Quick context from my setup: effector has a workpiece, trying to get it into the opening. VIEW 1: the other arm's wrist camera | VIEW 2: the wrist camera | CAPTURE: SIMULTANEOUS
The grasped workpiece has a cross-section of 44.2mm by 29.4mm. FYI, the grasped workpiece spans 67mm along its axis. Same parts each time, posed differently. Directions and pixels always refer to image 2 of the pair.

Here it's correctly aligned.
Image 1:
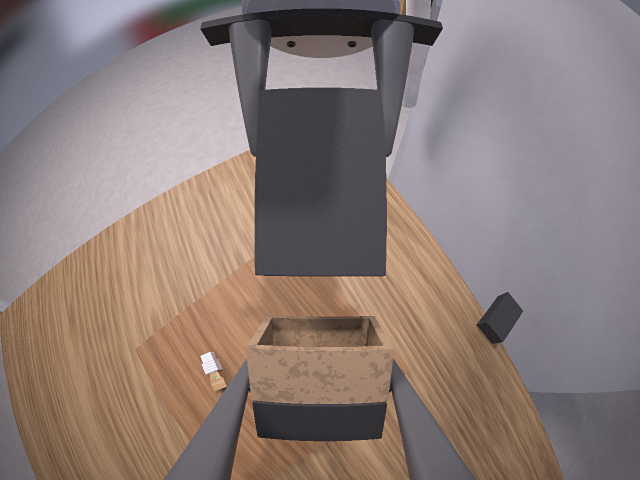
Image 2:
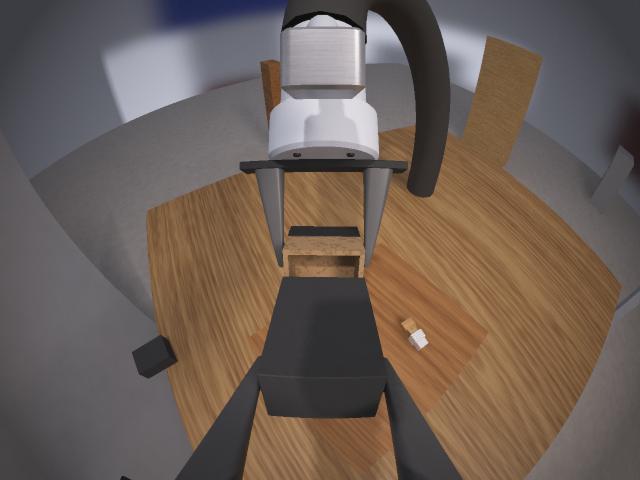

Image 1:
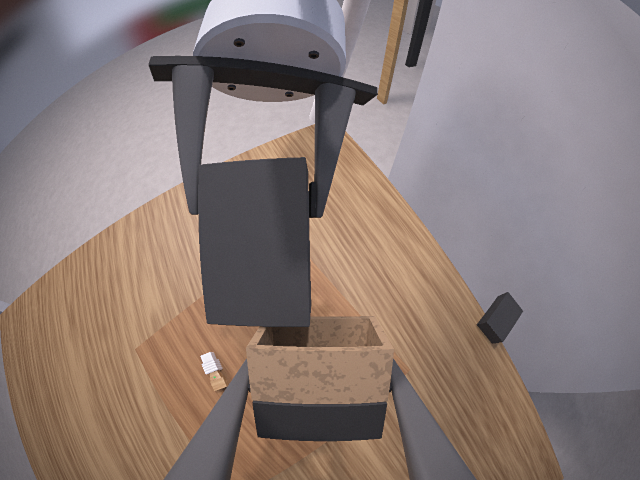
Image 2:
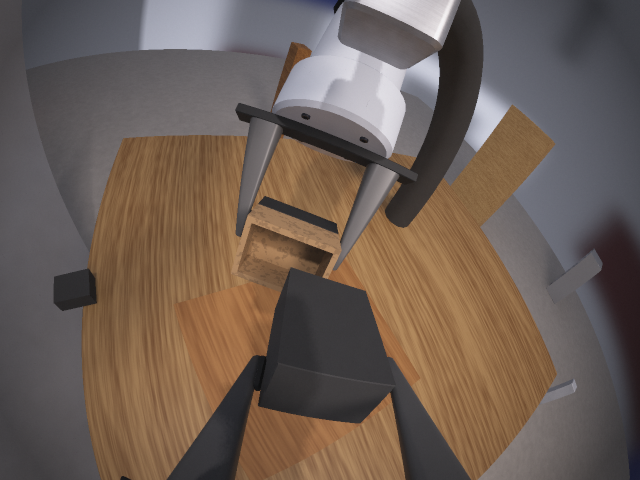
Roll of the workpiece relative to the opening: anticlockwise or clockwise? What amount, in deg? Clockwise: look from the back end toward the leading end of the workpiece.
1 degree anticlockwise

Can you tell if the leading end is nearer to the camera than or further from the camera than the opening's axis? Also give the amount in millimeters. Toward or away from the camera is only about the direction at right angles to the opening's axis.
20.2 mm further

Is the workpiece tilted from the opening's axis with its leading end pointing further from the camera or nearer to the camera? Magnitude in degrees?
1 degree further
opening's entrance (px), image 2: (283, 263)
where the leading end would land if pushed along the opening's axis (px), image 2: (319, 298)
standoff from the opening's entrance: 1.6 mm
